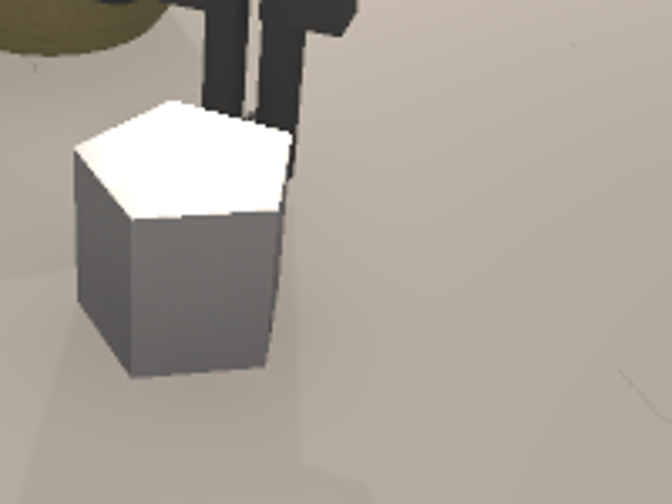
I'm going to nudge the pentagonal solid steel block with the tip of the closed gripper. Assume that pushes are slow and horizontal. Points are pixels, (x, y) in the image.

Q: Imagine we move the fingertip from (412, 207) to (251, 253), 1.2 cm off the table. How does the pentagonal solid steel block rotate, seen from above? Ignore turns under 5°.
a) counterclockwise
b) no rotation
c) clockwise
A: b
